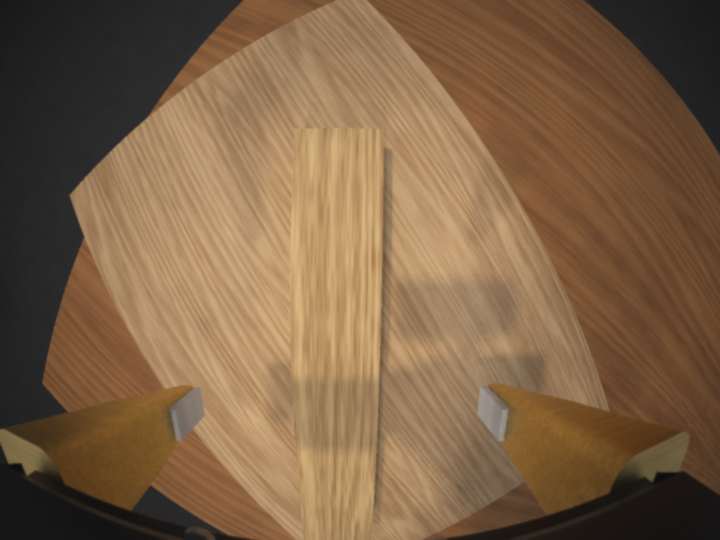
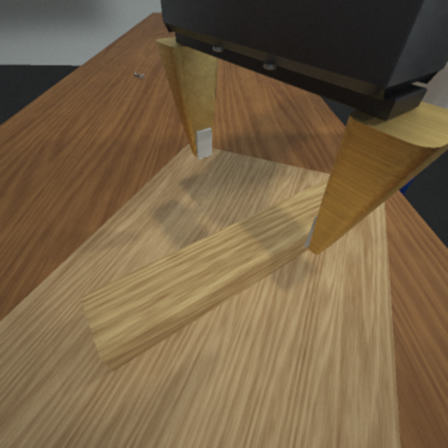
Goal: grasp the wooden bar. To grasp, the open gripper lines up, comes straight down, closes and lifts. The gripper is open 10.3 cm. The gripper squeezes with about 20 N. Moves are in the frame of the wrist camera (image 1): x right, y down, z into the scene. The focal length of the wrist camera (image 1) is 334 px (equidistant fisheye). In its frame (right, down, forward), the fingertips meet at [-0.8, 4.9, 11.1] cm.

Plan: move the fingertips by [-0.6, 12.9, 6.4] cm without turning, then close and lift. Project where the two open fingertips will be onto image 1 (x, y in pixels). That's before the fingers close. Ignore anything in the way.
[265, 530] and [416, 530]

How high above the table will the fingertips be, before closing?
1.2 cm

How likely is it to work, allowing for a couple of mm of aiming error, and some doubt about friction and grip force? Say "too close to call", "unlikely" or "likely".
too close to call

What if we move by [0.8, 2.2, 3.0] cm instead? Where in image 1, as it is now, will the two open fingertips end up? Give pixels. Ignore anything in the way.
[250, 423] and [468, 418]

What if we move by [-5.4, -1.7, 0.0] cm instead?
[96, 345] and [330, 359]

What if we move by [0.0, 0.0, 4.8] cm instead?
[243, 367] and [446, 365]

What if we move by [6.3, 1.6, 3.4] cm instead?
[368, 411] and [562, 390]

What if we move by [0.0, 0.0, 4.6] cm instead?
[242, 368] and [447, 366]

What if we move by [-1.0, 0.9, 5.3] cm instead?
[230, 380] and [425, 380]
